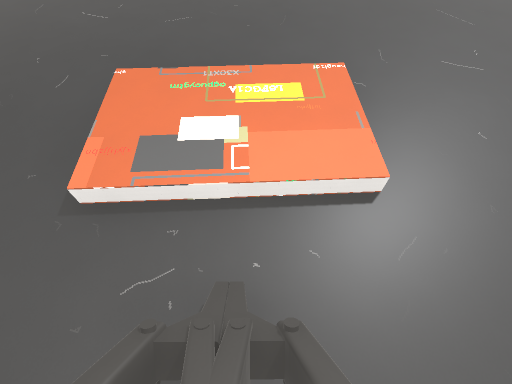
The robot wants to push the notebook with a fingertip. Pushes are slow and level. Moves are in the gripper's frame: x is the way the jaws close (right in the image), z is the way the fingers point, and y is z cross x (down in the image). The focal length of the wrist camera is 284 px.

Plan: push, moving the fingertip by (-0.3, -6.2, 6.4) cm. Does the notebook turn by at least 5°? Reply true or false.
false

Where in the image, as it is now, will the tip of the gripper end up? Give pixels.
(231, 135)

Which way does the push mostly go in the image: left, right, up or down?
up

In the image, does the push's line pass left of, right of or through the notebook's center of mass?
Through it
